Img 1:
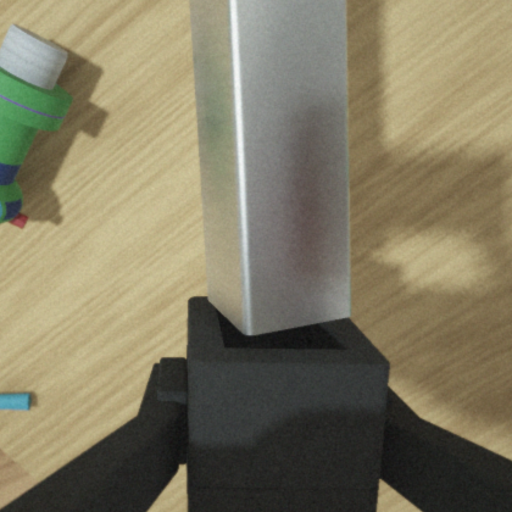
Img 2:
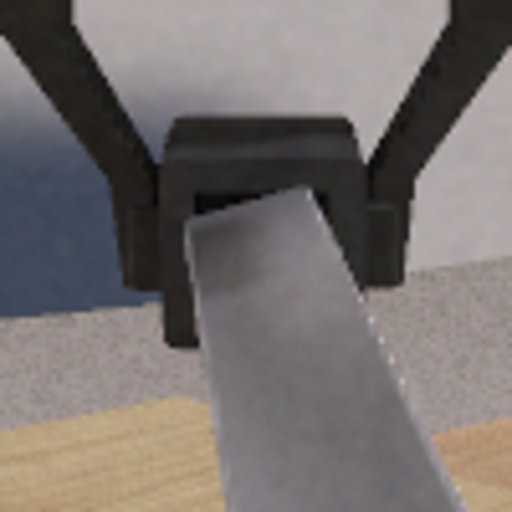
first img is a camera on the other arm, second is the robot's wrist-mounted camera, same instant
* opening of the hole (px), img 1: [274, 324]
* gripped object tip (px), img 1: [274, 306]
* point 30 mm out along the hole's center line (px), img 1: [282, 162]
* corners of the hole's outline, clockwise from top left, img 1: [215, 304], [313, 306], [347, 349], [224, 347]
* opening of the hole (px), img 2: [263, 255]
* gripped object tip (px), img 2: [263, 263]
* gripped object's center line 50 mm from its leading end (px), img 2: [303, 391]
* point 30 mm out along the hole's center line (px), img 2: [264, 323]
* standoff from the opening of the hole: 4 mm
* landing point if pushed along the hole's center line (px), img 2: [263, 256]
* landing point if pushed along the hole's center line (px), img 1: [273, 324]

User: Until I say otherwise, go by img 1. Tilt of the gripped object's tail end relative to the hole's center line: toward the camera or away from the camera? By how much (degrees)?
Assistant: toward, 1 degree

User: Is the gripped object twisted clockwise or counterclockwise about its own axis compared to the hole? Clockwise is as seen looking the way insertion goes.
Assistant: counterclockwise

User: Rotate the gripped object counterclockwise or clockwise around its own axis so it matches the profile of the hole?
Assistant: clockwise

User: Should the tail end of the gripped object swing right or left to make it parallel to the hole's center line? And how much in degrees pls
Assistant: right, 5 degrees

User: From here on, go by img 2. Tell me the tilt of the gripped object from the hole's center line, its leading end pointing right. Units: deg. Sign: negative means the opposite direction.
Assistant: -5

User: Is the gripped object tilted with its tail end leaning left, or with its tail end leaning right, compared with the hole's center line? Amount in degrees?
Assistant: right, 5 degrees
